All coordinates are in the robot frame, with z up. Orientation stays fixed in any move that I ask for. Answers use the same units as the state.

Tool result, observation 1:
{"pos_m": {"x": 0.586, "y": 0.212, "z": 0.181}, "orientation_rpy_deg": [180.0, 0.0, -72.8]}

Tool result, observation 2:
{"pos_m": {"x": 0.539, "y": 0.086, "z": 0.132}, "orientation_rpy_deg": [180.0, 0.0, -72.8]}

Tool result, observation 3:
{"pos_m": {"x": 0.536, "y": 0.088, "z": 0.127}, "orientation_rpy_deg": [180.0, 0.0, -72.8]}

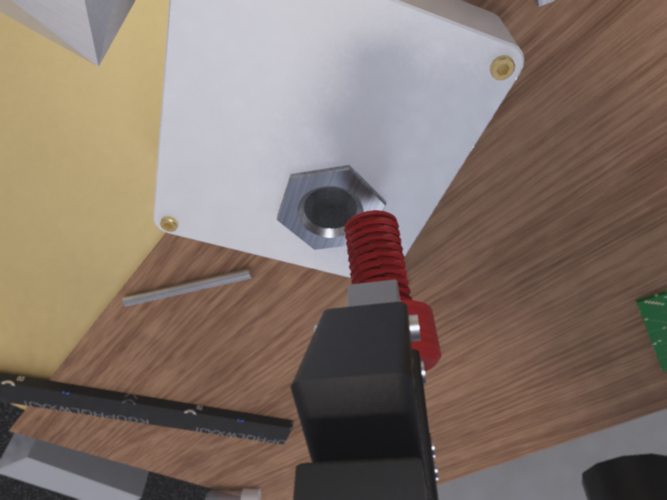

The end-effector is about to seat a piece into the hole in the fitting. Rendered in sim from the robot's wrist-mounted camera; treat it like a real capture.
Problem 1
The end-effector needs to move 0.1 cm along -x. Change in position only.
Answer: {"x": -0.001, "y": 0.000, "z": 0.000}

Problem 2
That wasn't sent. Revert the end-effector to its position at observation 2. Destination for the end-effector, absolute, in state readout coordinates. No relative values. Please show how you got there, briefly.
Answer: Now at {"x": 0.536, "y": 0.088, "z": 0.127}
Move by {"x": 0.003, "y": -0.002, "z": 0.005}
x: 0.536 + 0.003 = 0.539
y: 0.088 - 0.002 = 0.086
z: 0.127 + 0.005 = 0.132
=> {"x": 0.539, "y": 0.086, "z": 0.132}
